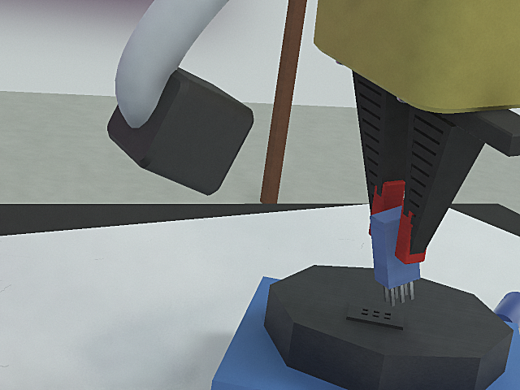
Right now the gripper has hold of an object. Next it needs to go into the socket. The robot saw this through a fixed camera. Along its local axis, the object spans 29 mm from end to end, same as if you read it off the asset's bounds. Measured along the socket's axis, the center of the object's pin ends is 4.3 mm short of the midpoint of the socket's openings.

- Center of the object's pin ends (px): (399, 300)
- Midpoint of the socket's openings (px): (376, 313)
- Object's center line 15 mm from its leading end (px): (395, 256)
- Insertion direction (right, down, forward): [-0.14, 0.95, 0.26]
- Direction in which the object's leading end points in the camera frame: [0.11, 0.92, 0.38]
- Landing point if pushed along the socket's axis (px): (396, 312)
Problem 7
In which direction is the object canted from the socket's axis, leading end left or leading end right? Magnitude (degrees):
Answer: 12.9 deg right
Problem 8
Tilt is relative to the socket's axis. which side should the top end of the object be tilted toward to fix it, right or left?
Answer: right
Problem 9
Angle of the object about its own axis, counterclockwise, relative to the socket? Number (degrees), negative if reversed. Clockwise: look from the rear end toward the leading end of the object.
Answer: 35.5
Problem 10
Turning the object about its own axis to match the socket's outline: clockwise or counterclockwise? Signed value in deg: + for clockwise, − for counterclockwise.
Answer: 35.5
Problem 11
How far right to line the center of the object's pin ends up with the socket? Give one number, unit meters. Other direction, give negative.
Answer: -0.0062
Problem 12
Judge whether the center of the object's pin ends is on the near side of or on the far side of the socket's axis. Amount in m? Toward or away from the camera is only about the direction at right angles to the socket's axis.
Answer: 0.0043 m to the far side
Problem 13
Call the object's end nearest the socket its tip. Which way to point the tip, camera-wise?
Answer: Toward the camera.
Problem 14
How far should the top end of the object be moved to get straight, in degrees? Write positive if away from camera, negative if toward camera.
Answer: +9.5°
